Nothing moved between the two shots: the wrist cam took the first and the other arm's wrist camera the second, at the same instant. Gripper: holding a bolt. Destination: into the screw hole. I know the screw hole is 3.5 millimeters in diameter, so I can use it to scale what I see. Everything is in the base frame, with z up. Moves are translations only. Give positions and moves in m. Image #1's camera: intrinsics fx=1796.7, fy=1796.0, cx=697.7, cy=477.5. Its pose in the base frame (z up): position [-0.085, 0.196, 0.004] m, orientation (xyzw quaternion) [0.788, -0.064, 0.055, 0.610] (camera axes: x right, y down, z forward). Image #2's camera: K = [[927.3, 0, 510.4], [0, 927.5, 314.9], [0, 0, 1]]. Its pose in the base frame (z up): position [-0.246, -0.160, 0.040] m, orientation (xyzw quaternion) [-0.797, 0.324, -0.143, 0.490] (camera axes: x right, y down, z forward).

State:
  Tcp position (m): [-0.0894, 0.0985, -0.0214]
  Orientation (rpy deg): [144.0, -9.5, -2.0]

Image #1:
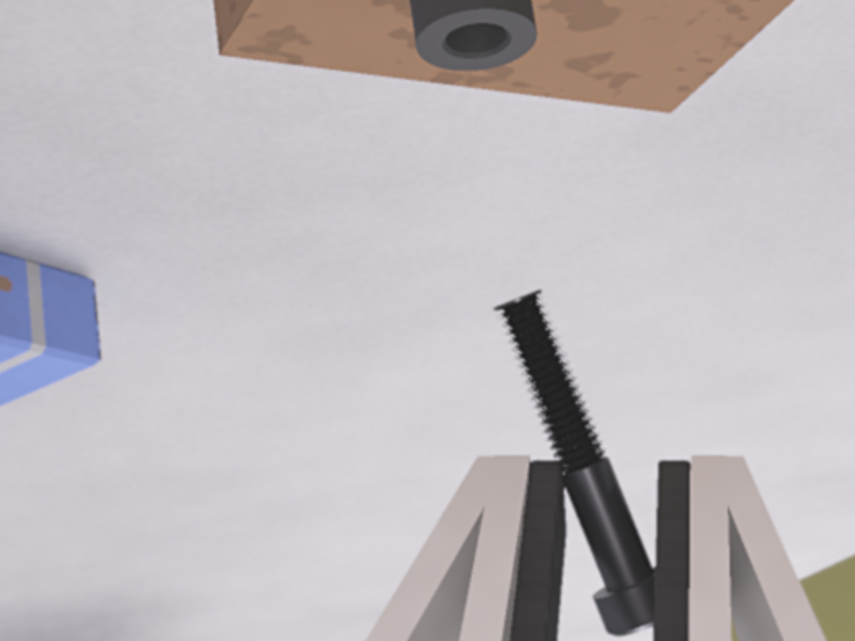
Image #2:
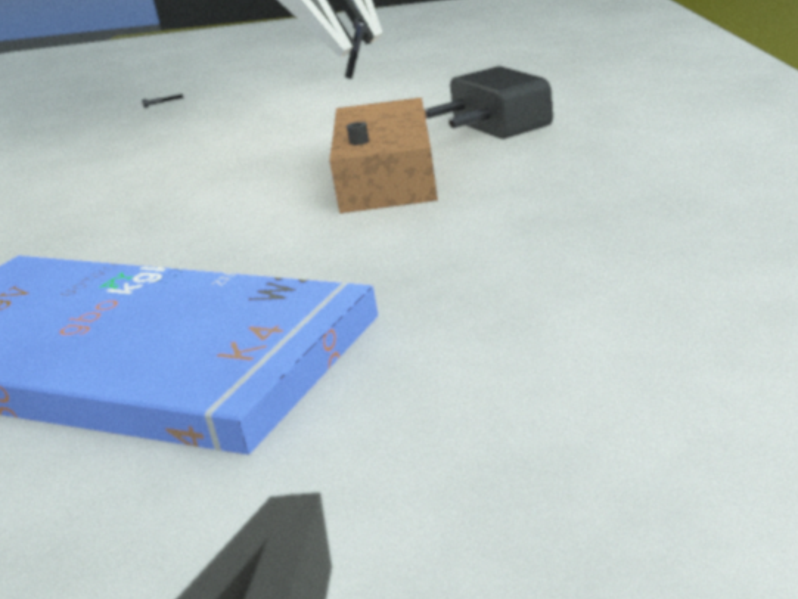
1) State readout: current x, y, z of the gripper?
[-0.0894, 0.0985, -0.0214]
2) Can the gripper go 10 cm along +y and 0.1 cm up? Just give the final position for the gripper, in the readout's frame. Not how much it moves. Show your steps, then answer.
Now at [-0.0894, 0.0985, -0.0214]
Move by [0.0000, 0.1000, 0.0010]
x: -0.0894 + 0.0000 = -0.0894
y: 0.0985 + 0.1000 = 0.1985
z: -0.0214 + 0.0010 = -0.0204
=> [-0.0894, 0.1985, -0.0204]
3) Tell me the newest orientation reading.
[144.0, -9.5, -2.0]
